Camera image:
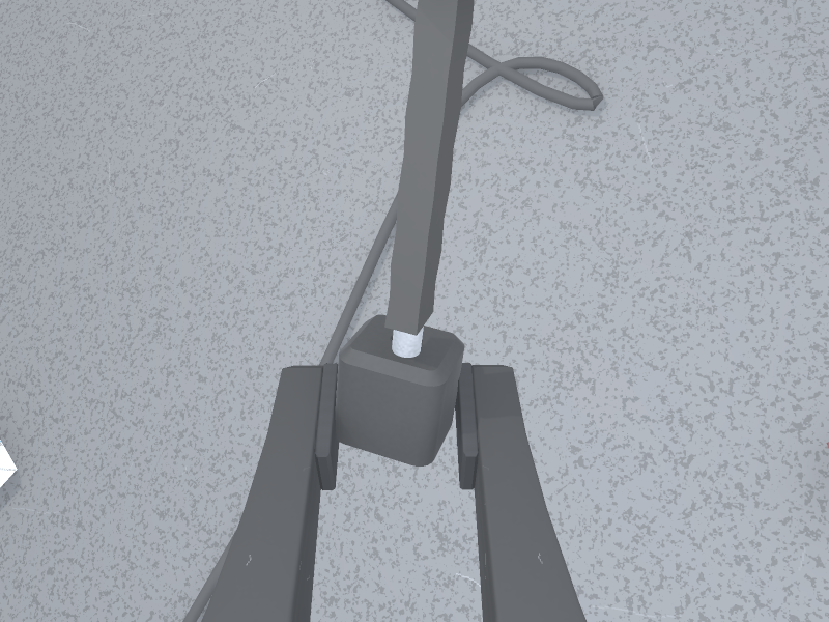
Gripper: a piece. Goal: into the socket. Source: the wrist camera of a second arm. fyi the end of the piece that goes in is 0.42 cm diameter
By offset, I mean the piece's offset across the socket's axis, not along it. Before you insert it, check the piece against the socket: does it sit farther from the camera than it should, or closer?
Closer

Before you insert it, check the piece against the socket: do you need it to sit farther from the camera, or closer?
Farther
